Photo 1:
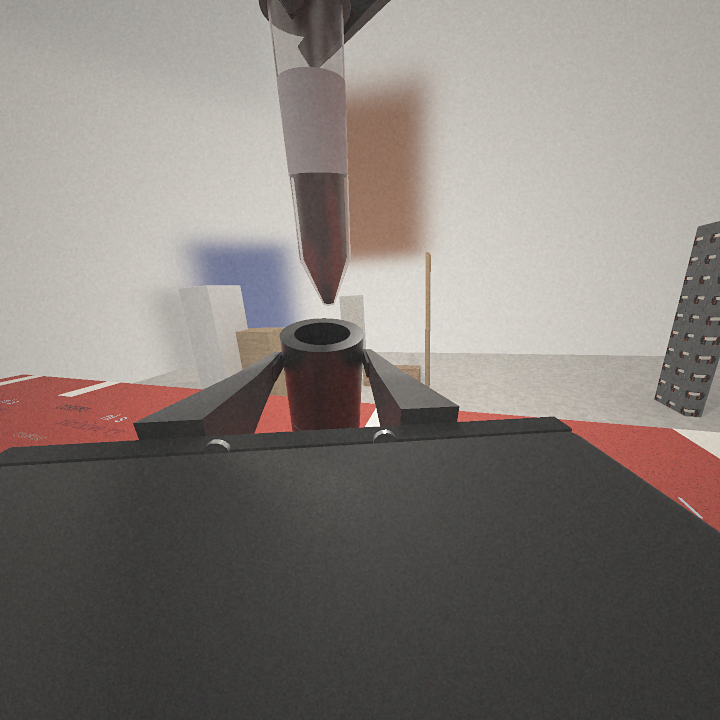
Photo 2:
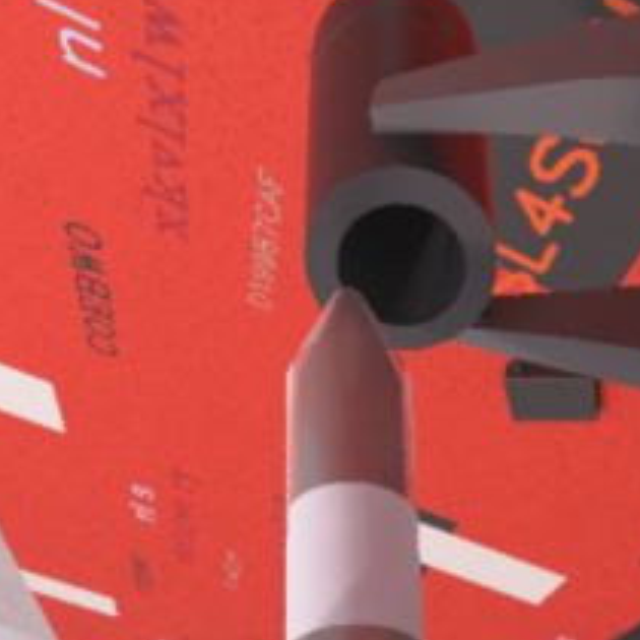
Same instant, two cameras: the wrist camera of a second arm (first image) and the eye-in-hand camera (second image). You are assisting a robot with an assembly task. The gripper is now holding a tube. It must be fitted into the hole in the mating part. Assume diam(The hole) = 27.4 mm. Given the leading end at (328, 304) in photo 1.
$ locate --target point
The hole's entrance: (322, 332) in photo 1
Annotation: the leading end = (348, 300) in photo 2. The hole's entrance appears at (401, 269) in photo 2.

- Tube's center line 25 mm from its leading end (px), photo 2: (350, 400)
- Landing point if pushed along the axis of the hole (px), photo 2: (348, 260)
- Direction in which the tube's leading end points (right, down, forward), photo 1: [0.01, 0.86, 0.51]
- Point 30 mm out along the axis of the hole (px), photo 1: (319, 268)

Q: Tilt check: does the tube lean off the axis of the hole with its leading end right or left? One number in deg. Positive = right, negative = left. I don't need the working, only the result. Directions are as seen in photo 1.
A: 3

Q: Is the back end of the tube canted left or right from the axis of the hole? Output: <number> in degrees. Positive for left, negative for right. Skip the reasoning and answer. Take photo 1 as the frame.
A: 3
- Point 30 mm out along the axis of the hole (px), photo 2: (405, 378)

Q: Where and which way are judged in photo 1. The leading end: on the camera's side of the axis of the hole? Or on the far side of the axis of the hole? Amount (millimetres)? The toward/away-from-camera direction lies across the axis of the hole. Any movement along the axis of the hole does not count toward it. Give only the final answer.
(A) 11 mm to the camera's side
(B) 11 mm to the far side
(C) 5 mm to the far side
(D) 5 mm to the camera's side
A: B
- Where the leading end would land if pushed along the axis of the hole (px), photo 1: (329, 324)

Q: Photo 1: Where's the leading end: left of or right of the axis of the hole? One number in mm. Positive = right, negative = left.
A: 4

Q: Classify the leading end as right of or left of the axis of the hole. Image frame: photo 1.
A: Right
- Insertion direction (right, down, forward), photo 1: [-0.03, 0.87, 0.49]
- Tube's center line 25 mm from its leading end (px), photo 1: (324, 250)

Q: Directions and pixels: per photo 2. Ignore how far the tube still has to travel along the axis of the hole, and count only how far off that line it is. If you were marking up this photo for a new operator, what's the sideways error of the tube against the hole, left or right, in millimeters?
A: Left, 11 mm

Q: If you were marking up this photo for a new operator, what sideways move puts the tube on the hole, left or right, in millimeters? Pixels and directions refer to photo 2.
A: Right, 11 mm
